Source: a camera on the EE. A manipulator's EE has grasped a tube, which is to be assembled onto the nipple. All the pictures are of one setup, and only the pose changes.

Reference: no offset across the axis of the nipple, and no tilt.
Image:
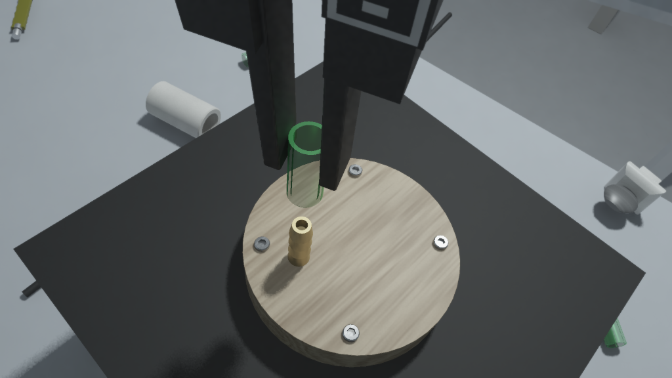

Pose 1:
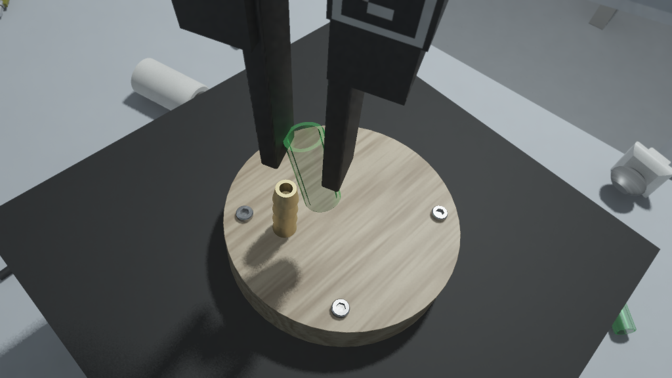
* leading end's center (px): (322, 197)

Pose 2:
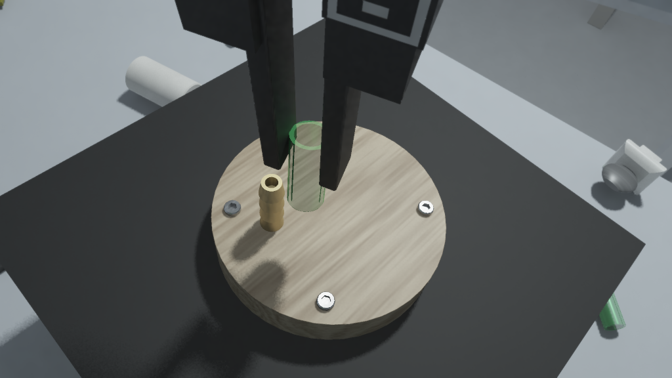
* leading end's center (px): (305, 197)

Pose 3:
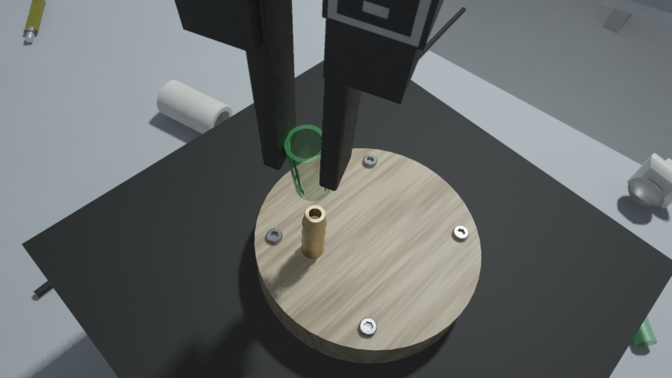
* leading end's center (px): (313, 184)
